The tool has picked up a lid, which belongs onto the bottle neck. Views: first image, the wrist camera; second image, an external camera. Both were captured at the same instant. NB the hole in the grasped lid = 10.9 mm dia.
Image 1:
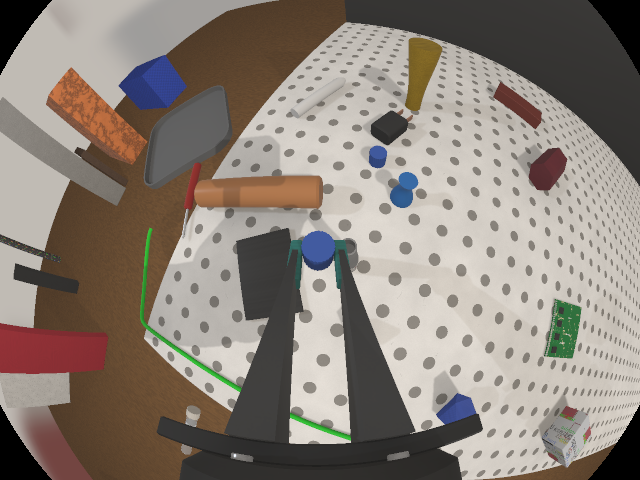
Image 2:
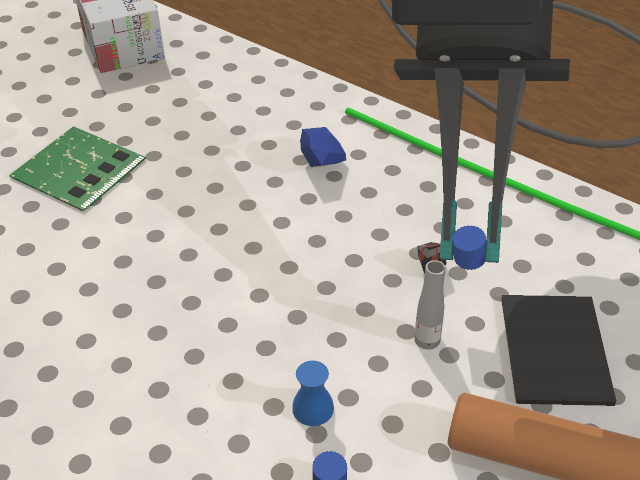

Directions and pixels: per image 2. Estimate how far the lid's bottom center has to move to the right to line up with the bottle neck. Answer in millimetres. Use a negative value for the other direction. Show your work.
Bottom at (470, 257), bottle neck at (435, 267)
Gap along the axis ≈ 4.8 mm
Pushed straight on, it lands at (469, 263)
Its miss has a component of 33.2 px to the right
Scale that way ≈ 2.02 px/mm
Offset = 33.2 / 2.02 = 16.4 mm
Final answer: -16.4

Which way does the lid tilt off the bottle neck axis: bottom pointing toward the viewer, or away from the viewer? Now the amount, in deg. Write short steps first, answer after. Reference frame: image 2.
If it were straight, the lid would be seen about 45° from end-on
It's seen about 39° from end-on
Its back end leans 45 - 39 = 6° toward the viewer, so its bottom points away from the viewer
Final answer: Away, 6°

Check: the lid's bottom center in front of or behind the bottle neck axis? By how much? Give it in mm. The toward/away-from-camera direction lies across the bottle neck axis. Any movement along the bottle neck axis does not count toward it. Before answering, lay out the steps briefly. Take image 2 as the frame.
Image 2: bottom at (470, 257), bottle neck at (435, 267)
Image 1: bottom at (318, 256), bottle neck at (348, 246)
Let g be the gap along the axis, d the offset away from image 2's camera, and s the offset to the right in image 2
s ≈ 16.4 mm
In image 2 it looks 7.0 mm out along the axis: 0.7 g + 0.72 d - 0.02 s = 7.0
In image 1 it looks -4.7 mm out along the axis: 0.25 g - 0.97 d - 0.04 s = -4.7
Solving: g = 4.9 mm, d = 5.4 mm
Final answer: Behind, 5.4 mm

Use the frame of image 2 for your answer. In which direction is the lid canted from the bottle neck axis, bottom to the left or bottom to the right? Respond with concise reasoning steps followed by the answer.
Bottom at (470, 257)
10 mm back along its center line: (469, 244)
If it were straight, that would be at (472, 242)
The difference has a component of 2.9 px to the left
At about 2.07 px/mm, that's 2.9 / 2.07 = 1.4 mm
Its back end leans asin(1.4 / 10) = 8° that way, so its bottom points to the right
Final answer: Right
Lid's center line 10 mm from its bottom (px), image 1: (318, 249)
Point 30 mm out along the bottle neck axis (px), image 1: (347, 229)
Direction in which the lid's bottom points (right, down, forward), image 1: [-0.01, 0.40, 0.92]
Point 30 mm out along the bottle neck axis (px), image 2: (440, 223)
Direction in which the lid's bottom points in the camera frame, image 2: [0.17, 0.64, 0.75]
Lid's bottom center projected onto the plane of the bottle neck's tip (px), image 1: (319, 258)

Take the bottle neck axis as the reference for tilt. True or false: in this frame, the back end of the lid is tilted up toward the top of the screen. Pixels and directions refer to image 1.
True

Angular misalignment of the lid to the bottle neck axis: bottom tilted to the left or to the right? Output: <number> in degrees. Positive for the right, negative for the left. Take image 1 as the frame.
-8

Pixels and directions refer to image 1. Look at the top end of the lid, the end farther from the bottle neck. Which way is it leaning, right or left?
Right
